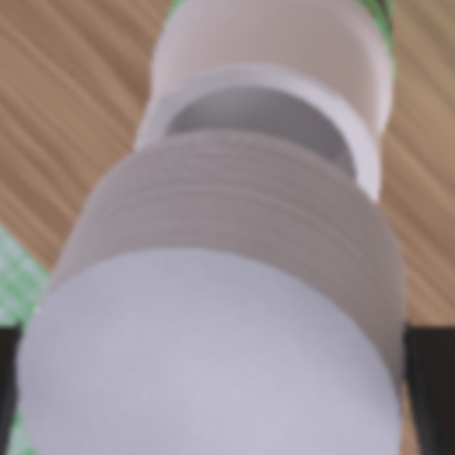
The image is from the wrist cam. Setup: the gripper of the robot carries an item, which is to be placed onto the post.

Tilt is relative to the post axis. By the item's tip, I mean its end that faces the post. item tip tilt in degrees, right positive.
2
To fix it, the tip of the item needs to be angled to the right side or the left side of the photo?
It needs to be angled to the left side.
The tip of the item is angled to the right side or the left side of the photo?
It is angled to the right side.
